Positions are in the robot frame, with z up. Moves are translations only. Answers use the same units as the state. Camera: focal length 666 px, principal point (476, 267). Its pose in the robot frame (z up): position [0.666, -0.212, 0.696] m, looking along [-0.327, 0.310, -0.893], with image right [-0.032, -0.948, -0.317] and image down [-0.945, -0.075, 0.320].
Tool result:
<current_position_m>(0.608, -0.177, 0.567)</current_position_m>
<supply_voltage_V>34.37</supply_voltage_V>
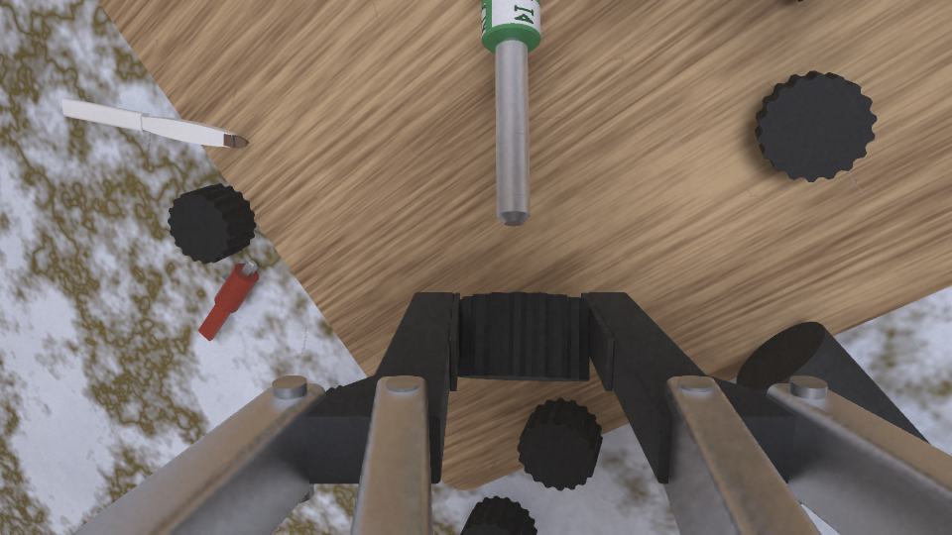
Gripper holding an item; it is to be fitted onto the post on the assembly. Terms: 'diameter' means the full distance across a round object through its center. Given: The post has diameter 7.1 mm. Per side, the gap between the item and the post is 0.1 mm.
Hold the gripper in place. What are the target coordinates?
(0.608, -0.177, 0.567)
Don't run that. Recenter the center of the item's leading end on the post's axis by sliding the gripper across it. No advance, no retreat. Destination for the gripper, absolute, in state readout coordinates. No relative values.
(0.610, -0.176, 0.570)
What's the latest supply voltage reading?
34.37 V
